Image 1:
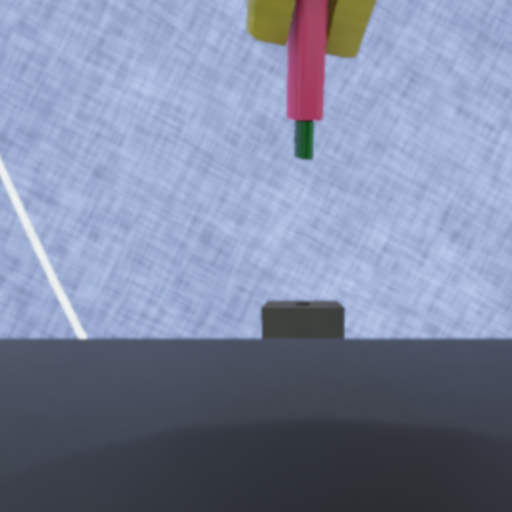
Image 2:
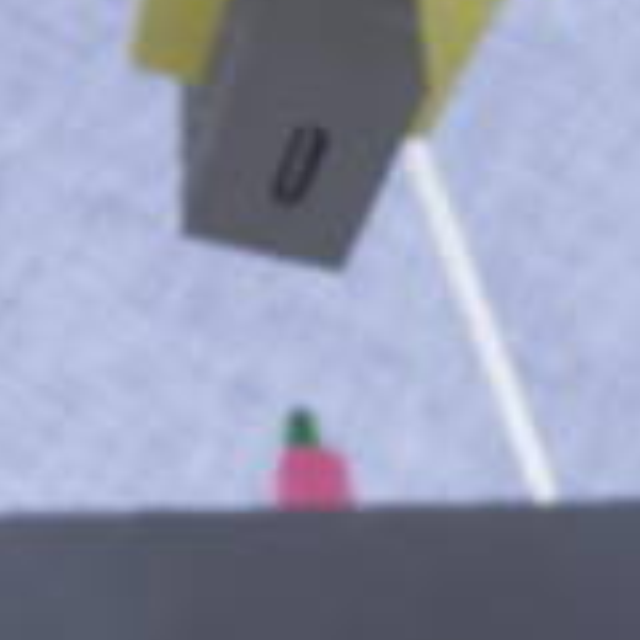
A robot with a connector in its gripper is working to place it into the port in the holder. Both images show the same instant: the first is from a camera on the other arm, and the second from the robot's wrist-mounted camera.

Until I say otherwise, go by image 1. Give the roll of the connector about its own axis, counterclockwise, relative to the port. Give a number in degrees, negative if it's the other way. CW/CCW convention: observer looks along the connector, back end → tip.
13
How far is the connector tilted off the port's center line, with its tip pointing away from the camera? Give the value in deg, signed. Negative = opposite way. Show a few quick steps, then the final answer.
If it were straight, the connector would be seen about 102° from end-on
It's seen about 86° from end-on
Its back end leans 102 - 86 = 16° toward the camera, so its tip points away from the camera
Answer: 16
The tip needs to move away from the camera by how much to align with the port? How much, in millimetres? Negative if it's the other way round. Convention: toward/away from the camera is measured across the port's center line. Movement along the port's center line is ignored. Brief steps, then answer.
Image 1: tip at (303, 158), port at (302, 303)
Image 2: tip at (298, 450), port at (299, 167)
Let g be the gap along the axis, d the offset away from image 1's camera, and s the offset to the right in image 1
s ≈ 0.1 mm
In image 1 it looks 29.7 mm out along the axis: 1.0 g + 0.07 d = 29.7
In image 2 it looks 21.5 mm out along the axis: 0.64 g + 0.71 d - 0.29 s = 21.5
Solving: g = 29.4 mm, d = 3.8 mm
Answer: -3.8
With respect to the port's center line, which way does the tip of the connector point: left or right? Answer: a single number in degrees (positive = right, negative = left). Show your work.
Tip at (303, 158)
20 mm back along its center line: (306, 41)
If it were straight, that would be at (303, 49)
The difference has a component of 2.6 px right
At about 5.23 px/mm, that's 2.6 / 5.23 = 0.5 mm
Its back end leans asin(0.5 / 20) = 1° that way, so its tip points left
Answer: -1
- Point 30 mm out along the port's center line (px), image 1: (302, 151)
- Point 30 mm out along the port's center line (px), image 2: (314, 425)
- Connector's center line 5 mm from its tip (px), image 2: (304, 486)
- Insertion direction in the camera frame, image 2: [-0.04, -0.83, 0.55]
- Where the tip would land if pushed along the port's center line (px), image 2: (285, 198)
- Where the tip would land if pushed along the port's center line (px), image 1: (303, 302)
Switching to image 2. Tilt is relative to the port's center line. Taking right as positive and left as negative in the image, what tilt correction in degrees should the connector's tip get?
4°
